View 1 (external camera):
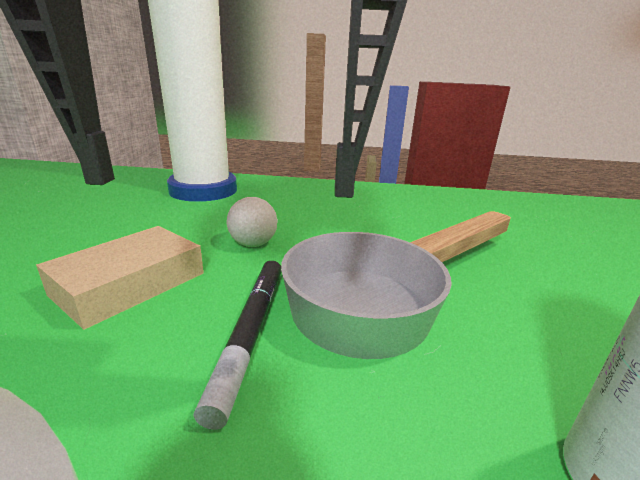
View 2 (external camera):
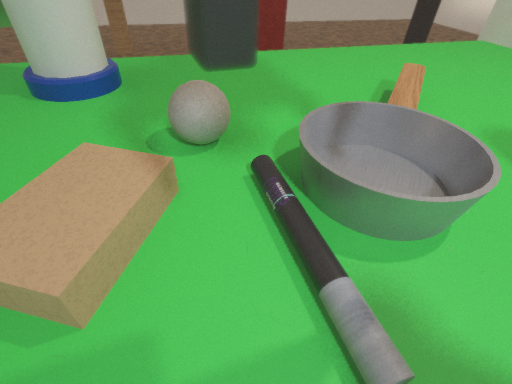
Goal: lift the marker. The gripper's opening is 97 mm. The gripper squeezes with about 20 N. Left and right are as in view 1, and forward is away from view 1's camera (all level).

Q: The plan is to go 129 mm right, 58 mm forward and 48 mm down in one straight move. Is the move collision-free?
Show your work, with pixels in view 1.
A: Path of the gripper's tip: (221, 188) to (451, 240)
Height above the table: 110 mm to 62 mm
Nothing is in the way.
Answer: Yes
